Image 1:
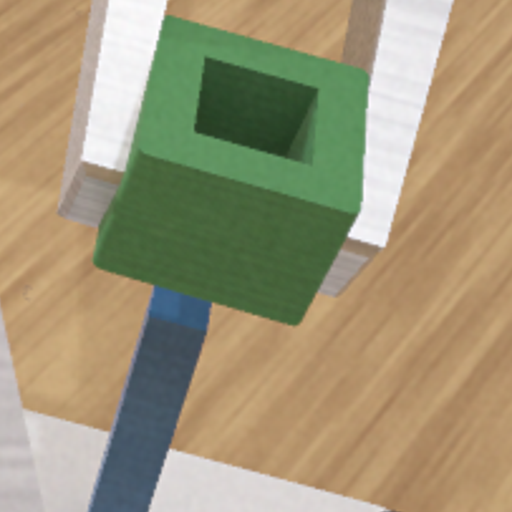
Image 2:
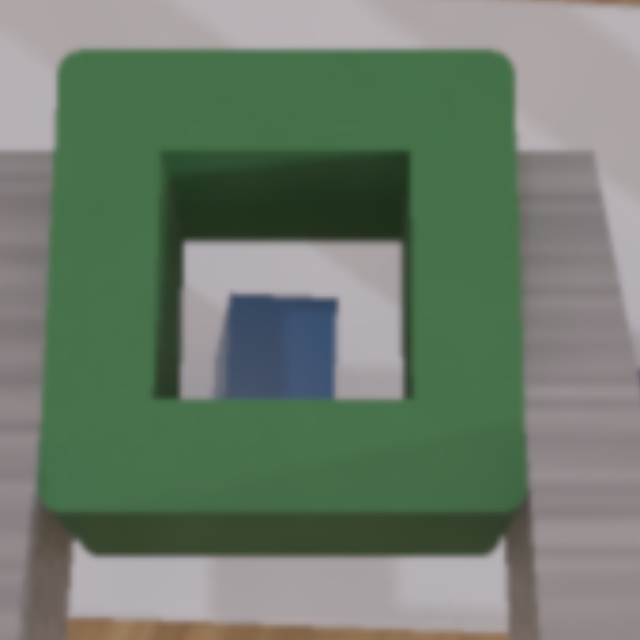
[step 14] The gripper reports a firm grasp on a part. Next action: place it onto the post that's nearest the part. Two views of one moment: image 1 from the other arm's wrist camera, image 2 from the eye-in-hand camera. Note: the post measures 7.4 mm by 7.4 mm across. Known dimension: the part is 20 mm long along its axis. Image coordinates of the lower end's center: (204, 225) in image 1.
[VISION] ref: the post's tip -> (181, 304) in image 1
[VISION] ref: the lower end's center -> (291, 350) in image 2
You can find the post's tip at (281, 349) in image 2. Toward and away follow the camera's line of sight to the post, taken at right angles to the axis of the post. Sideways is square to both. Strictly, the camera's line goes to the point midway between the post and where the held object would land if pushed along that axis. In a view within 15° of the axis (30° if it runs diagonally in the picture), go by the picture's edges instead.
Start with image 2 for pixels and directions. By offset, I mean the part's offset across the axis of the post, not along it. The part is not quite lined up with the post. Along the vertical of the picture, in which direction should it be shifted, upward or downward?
Upward
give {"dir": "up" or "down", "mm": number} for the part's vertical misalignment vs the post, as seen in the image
{"dir": "down", "mm": 1}
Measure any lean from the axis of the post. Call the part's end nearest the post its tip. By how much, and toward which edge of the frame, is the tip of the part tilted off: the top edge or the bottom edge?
5.8° toward the bottom edge
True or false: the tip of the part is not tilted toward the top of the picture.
True
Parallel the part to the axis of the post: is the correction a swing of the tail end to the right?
Yes
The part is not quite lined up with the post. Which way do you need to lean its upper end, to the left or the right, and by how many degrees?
To the right, 4.5°
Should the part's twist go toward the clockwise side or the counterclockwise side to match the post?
clockwise
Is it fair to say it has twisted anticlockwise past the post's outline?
Yes
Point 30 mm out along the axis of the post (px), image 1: (239, 118)
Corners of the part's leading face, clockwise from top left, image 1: (117, 129), (312, 185), (300, 330), (90, 268)
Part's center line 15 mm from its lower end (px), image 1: (243, 140)
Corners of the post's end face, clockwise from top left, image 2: (229, 292), (338, 297), (334, 407), (224, 402)
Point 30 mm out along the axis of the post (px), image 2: (311, 290)
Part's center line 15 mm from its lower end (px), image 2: (286, 294)
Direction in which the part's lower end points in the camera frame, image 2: [0.00, 0.34, 0.94]
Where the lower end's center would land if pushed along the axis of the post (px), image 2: (281, 369)
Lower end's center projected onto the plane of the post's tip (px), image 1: (182, 297)
